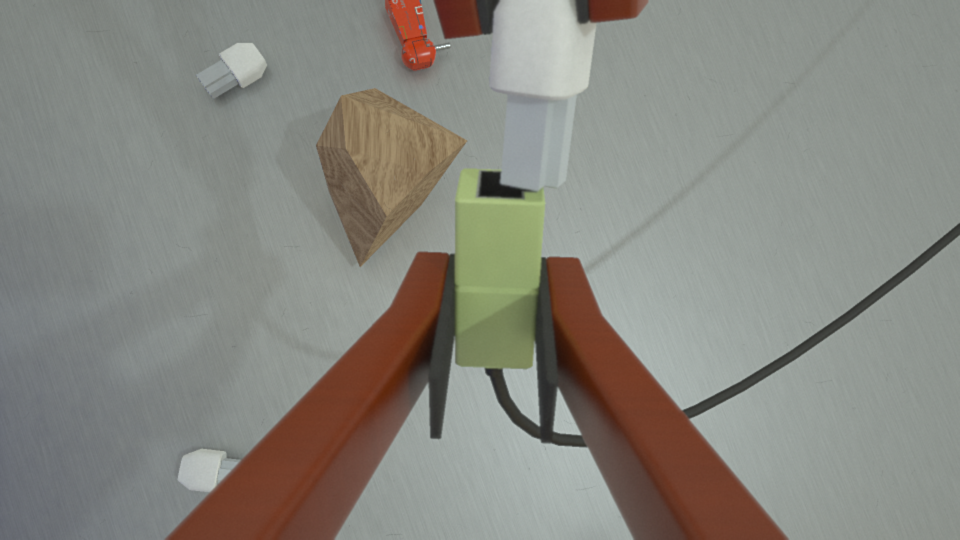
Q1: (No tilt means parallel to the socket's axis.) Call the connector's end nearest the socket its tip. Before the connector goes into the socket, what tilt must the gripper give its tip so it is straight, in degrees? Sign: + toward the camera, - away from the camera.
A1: -4°
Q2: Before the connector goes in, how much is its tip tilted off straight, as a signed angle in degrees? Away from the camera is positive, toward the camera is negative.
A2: -4°
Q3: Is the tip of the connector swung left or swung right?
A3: It's swung left.
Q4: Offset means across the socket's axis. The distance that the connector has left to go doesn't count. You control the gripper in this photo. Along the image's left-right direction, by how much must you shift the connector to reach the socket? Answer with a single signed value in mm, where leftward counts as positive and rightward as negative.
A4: +5 mm
